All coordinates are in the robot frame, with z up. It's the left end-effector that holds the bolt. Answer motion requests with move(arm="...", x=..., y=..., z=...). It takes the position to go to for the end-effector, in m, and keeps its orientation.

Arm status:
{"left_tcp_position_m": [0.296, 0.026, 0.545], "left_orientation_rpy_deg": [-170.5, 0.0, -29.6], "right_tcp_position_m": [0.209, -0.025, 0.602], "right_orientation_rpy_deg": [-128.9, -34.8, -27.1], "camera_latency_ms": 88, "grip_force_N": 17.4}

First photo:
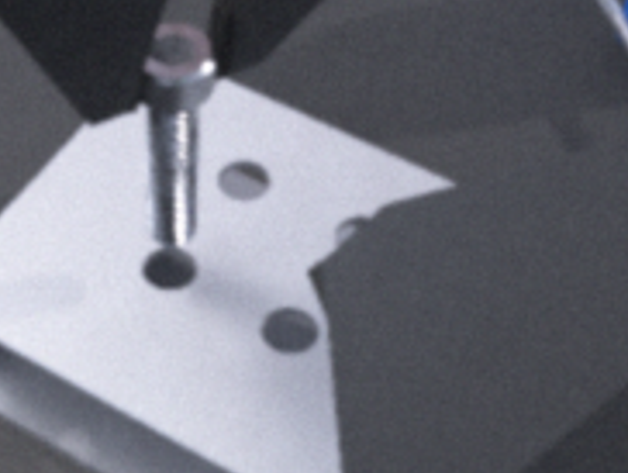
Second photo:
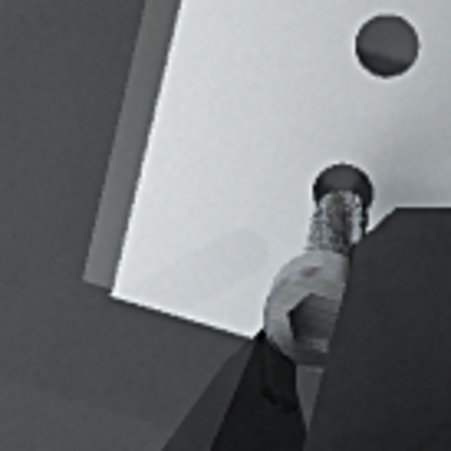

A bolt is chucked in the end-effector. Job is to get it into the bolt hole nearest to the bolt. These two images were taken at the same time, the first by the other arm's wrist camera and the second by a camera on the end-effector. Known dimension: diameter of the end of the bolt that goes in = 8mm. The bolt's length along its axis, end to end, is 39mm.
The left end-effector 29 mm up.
move(arm="left", x=0.296, y=0.026, z=0.574)
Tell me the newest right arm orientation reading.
[-128.9, -34.8, -27.1]
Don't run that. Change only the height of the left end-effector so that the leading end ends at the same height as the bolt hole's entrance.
move(arm="left", x=0.296, y=0.026, z=0.534)
